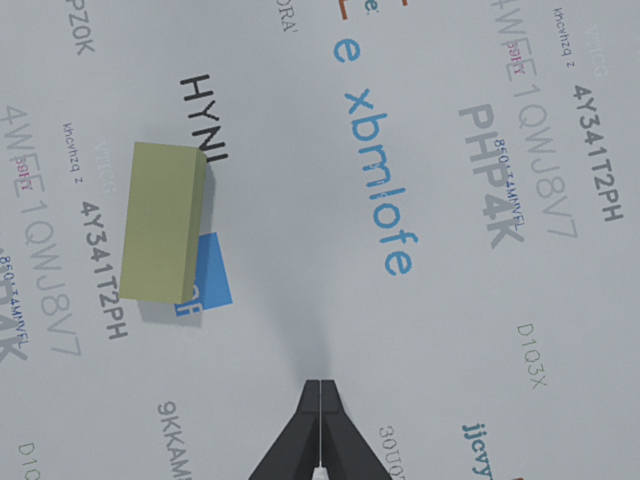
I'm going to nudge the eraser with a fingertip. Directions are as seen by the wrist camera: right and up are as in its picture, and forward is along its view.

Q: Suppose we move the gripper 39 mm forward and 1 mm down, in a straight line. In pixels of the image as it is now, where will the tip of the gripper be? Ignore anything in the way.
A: (320, 370)

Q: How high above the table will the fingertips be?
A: -30 mm

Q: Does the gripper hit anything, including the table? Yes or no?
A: Yes

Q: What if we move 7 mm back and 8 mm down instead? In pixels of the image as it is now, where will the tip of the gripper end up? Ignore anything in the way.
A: (320, 432)
